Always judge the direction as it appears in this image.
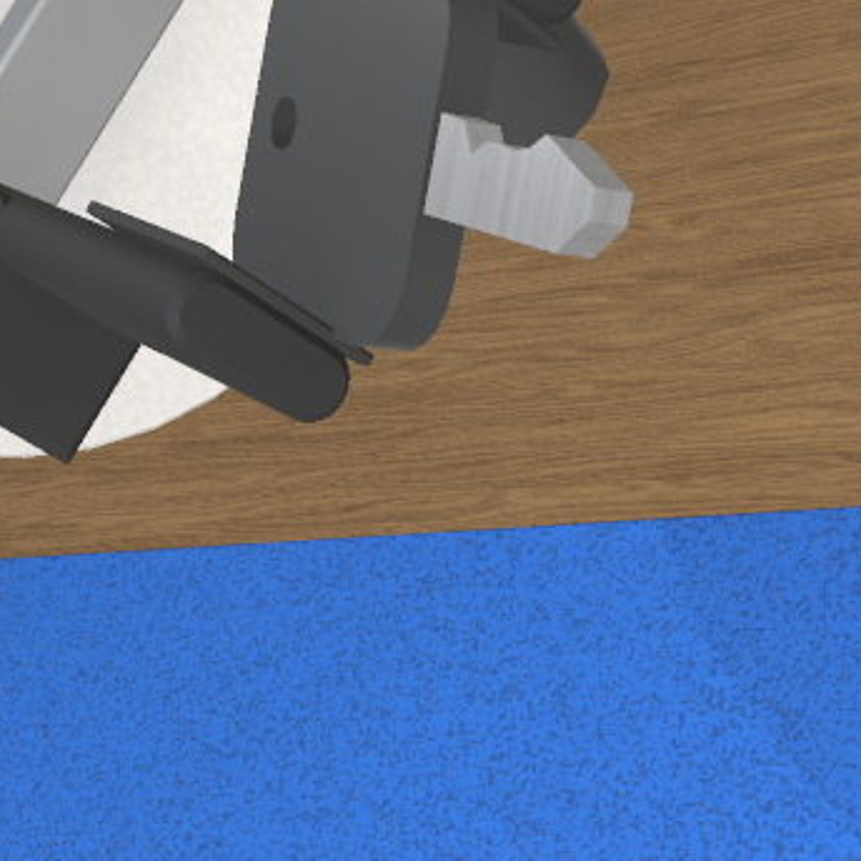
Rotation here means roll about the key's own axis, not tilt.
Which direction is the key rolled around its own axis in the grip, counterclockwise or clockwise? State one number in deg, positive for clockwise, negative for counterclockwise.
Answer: -24

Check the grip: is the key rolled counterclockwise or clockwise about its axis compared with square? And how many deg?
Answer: counterclockwise, 24°

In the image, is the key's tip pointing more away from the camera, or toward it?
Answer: toward
